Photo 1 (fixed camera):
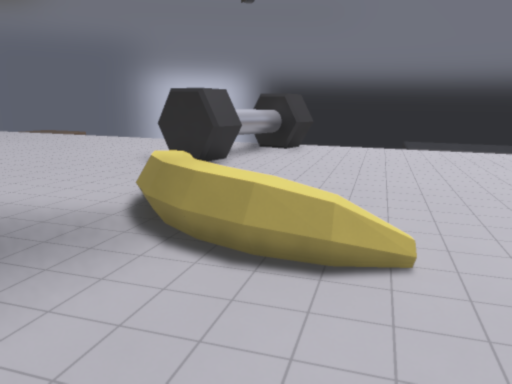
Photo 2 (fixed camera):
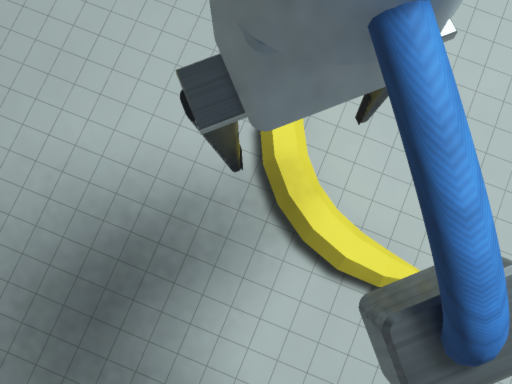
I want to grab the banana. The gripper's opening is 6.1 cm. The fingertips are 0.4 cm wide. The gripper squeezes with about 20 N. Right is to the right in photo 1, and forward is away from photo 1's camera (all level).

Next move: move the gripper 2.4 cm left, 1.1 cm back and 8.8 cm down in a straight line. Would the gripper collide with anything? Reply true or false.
true
